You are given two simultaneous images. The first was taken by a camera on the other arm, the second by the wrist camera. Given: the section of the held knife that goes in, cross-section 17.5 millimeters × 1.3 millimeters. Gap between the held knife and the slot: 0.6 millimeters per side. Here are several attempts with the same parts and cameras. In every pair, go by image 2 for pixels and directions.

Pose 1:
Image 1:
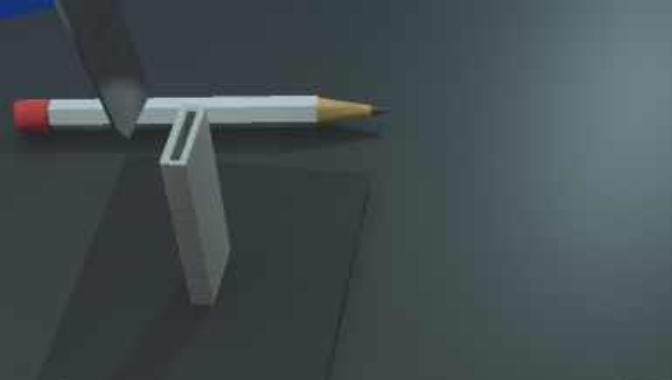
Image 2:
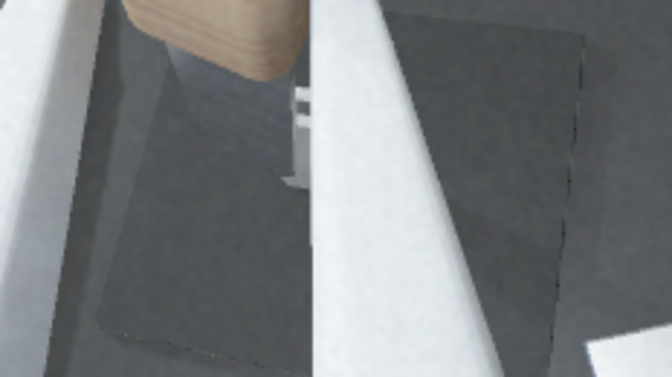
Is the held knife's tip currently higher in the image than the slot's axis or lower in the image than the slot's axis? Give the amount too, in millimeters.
11.4 mm lower
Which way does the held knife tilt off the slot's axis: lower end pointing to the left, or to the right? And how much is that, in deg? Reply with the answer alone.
15° left
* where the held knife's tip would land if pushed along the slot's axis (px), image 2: (257, 167)

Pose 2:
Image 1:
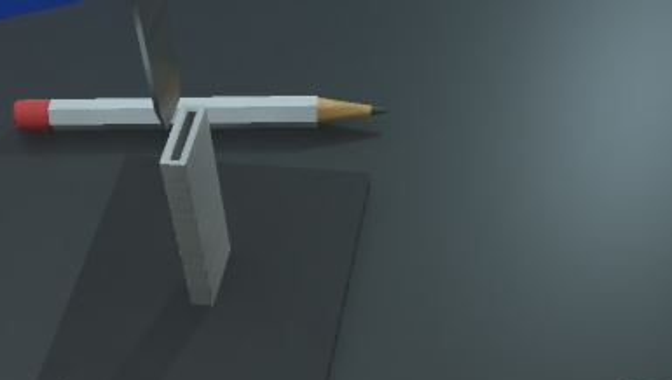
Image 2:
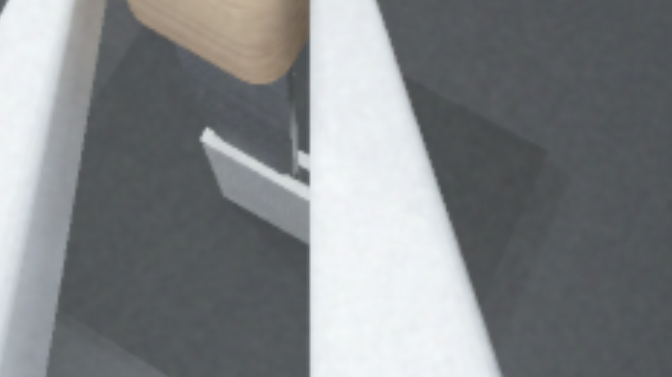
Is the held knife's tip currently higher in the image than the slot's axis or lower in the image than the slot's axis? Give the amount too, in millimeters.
1.5 mm lower
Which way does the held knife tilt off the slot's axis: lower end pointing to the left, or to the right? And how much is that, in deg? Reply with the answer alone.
0°
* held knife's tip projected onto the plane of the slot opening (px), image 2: (254, 162)

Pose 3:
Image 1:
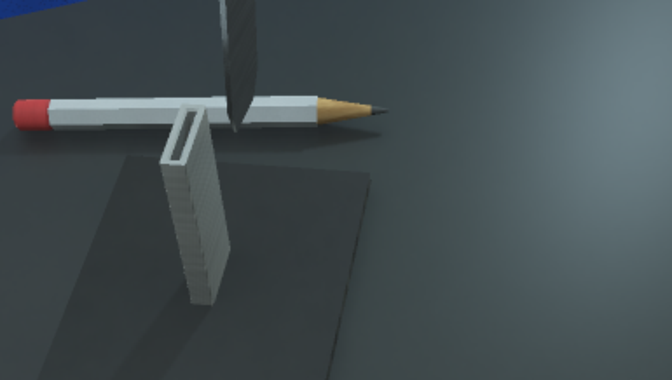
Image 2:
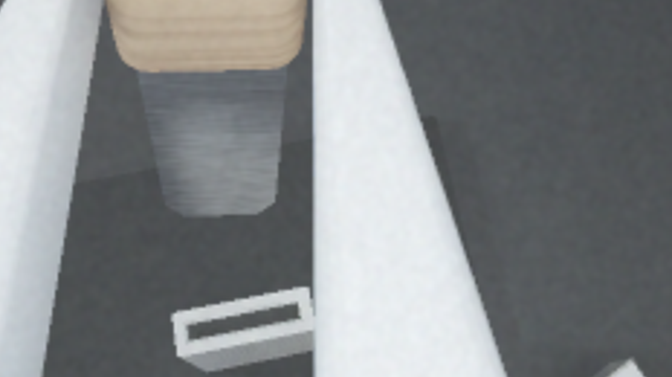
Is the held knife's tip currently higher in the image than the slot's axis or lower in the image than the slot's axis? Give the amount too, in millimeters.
16.1 mm higher
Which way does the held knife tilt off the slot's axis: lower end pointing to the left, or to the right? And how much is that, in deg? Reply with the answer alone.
3° left
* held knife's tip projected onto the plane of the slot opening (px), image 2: (223, 220)

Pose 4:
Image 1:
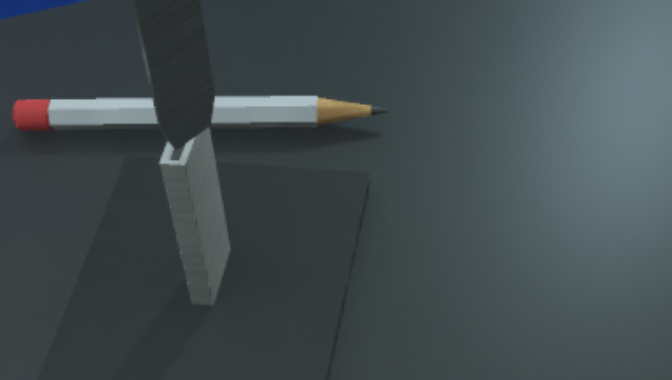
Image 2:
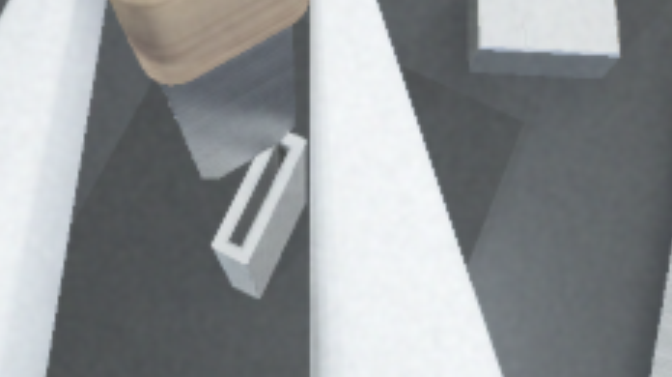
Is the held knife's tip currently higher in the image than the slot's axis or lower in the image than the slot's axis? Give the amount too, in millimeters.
5.3 mm higher
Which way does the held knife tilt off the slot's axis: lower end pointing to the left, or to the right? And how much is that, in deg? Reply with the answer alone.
0°
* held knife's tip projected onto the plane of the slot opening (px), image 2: (250, 161)

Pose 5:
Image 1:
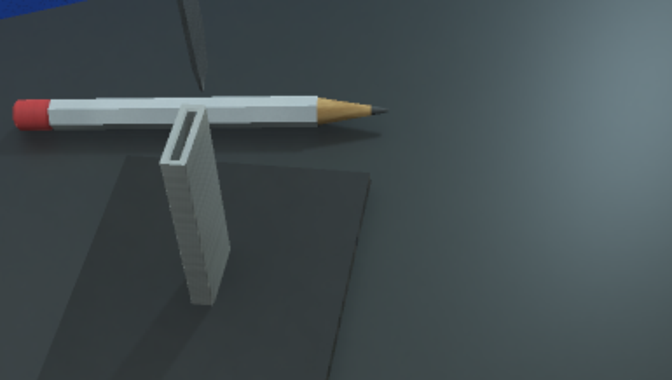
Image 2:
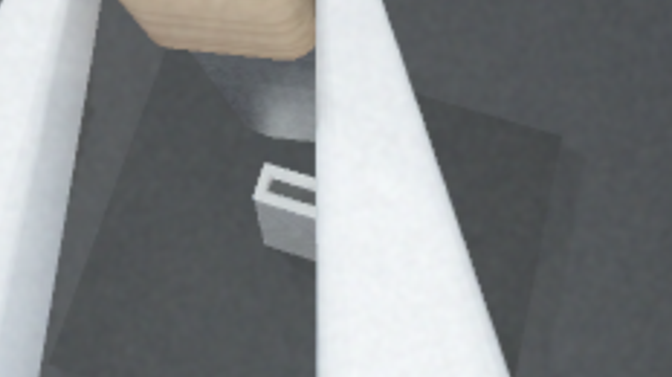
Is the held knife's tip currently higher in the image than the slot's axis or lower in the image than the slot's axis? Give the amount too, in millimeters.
7.6 mm higher
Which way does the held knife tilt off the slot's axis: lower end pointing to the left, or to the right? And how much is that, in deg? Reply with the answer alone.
6° right
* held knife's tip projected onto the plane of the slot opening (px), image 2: (304, 157)
